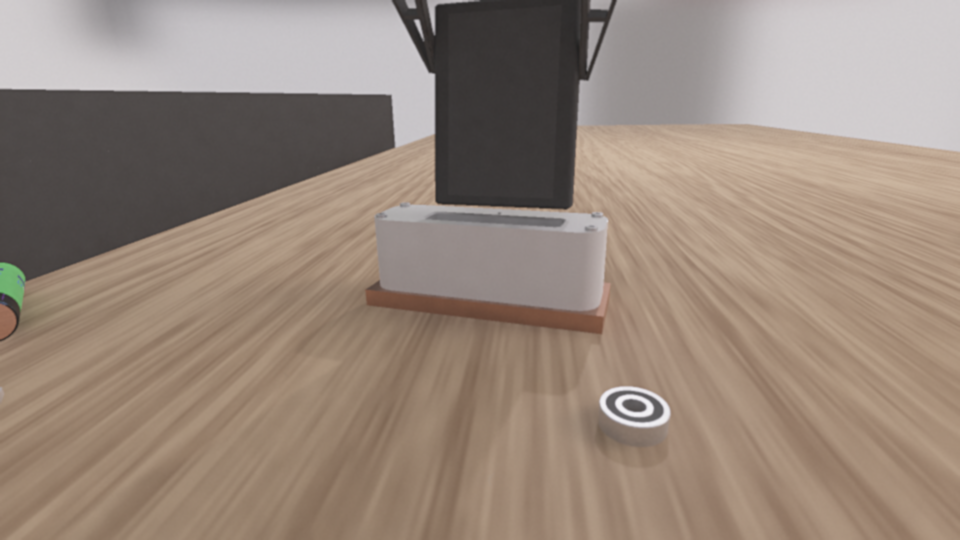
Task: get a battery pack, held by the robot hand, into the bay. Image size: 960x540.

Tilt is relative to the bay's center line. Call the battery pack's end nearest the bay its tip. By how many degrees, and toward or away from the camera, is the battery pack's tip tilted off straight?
7.5 degrees, toward the camera.
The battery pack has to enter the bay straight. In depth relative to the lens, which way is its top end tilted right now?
Away from the lens
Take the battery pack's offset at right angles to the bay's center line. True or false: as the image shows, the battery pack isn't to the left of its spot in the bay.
True
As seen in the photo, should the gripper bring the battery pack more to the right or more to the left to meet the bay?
It should bring it more to the left.
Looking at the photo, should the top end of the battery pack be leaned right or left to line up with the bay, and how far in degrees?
Left, 1.6°
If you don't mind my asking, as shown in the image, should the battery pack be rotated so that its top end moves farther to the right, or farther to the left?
Its top end should move 1.6° farther to the left.
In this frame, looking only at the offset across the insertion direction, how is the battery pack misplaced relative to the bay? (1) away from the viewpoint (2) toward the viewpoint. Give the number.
1
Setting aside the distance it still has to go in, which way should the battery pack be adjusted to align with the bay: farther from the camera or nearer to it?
Nearer
